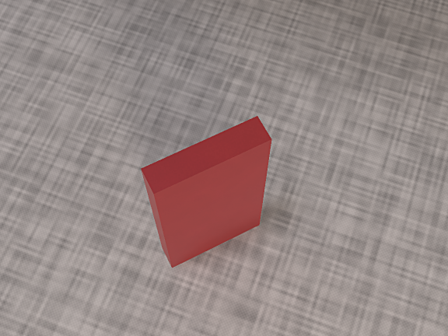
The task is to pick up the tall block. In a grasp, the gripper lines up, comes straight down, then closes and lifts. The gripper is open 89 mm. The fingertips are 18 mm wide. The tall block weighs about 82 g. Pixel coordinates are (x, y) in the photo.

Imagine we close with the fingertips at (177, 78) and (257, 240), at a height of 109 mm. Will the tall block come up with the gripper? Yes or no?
Yes
